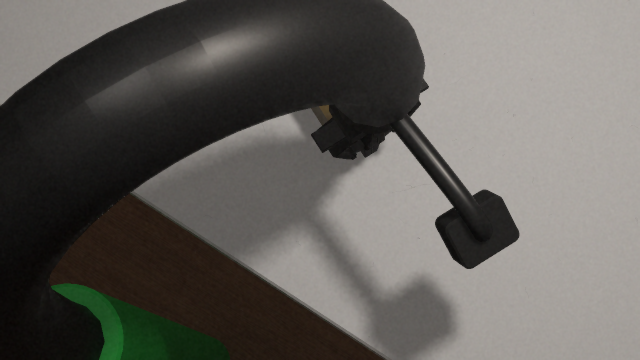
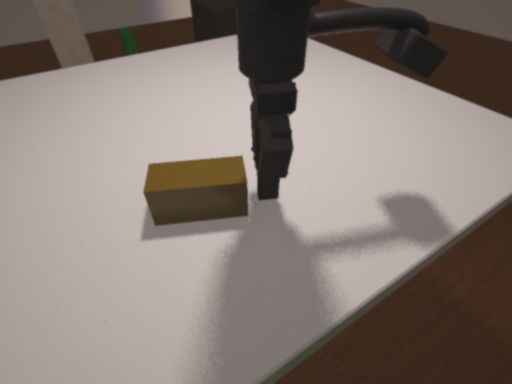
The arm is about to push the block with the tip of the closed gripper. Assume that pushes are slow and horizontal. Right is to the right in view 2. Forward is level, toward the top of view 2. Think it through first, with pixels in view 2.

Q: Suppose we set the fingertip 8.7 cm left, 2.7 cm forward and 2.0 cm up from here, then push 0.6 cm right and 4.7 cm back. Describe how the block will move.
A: Center of mass: (199, 190)
Path: (185, 165) to (183, 195)
Looking along the push, its line passes 1.4 cm right of the center of mass.
Pushing on the right turns it counterclockwise.
Answer: It slides, and turns counterclockwise by about 25° (seen from above).
